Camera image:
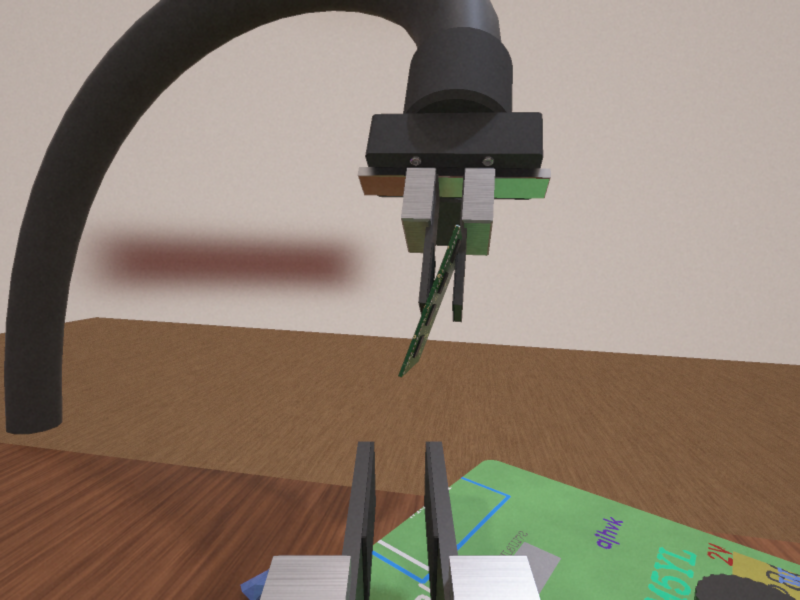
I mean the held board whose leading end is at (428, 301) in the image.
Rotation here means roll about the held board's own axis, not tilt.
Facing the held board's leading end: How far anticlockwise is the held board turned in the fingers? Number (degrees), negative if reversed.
-18
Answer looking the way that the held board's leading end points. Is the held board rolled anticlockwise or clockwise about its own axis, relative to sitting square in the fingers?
Anticlockwise
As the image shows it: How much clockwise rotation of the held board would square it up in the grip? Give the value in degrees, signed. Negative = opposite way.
-18
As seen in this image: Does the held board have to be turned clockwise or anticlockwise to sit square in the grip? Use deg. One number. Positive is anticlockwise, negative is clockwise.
+18
